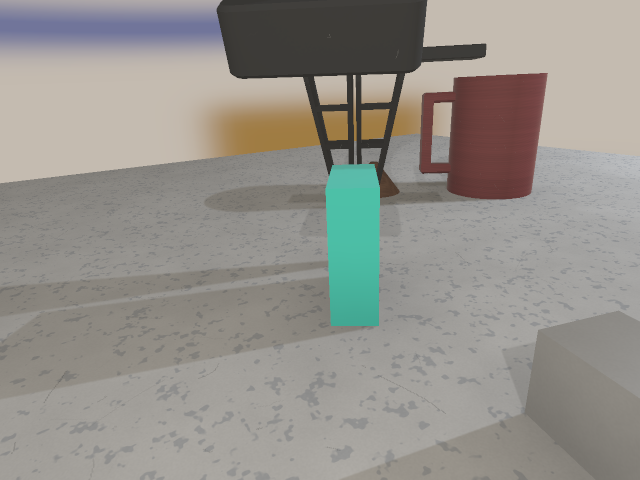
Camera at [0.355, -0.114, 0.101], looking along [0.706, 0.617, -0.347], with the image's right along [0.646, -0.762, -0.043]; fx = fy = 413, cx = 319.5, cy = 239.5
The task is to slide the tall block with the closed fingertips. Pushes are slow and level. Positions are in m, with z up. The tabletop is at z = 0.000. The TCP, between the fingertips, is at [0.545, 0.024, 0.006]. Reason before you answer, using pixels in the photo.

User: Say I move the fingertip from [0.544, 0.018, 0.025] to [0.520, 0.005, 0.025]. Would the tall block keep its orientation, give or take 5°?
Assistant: Center of mass: [353, 239]
Path: [362, 223] to [357, 239]
The line of the push goes through the center of mass.
That leaves almost no lever to turn it.
Answer: Yes
